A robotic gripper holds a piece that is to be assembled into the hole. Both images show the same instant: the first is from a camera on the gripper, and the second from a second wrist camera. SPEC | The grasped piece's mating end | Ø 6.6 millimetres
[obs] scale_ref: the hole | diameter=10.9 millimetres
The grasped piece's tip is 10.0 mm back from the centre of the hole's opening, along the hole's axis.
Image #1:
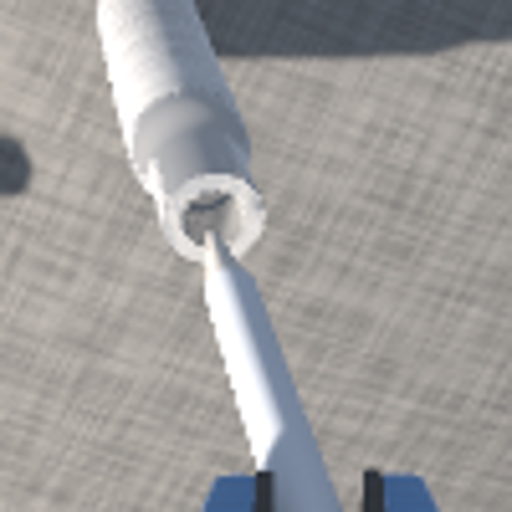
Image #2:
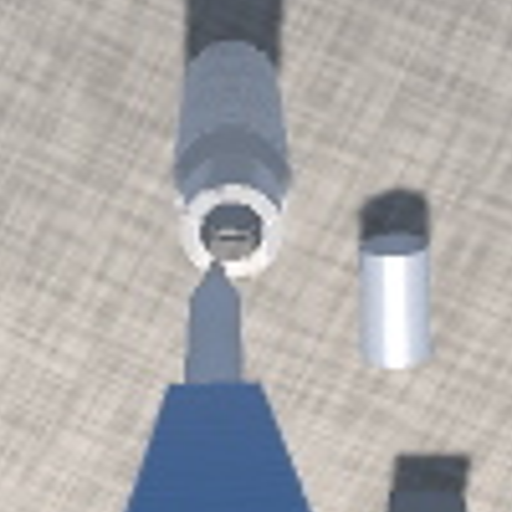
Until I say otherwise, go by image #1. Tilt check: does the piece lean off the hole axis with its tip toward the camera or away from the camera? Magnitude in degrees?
away, 0.1°
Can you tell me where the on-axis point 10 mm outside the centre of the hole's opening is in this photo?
[223, 246]
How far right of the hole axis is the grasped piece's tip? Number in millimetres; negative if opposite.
-1.0
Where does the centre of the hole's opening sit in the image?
[214, 219]
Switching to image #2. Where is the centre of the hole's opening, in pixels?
[231, 231]
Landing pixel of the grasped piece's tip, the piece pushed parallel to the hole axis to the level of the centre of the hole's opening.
[216, 241]
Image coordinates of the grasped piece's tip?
[216, 260]
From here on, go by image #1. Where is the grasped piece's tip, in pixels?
[212, 233]
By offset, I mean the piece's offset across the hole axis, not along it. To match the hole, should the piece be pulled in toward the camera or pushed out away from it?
Pushed out
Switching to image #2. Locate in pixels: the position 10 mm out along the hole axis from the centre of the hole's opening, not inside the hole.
[232, 251]
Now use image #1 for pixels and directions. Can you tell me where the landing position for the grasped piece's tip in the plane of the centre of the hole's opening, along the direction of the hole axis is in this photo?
[203, 206]
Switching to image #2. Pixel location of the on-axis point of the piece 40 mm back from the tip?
[213, 357]
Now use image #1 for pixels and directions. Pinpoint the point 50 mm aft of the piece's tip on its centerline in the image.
[268, 399]
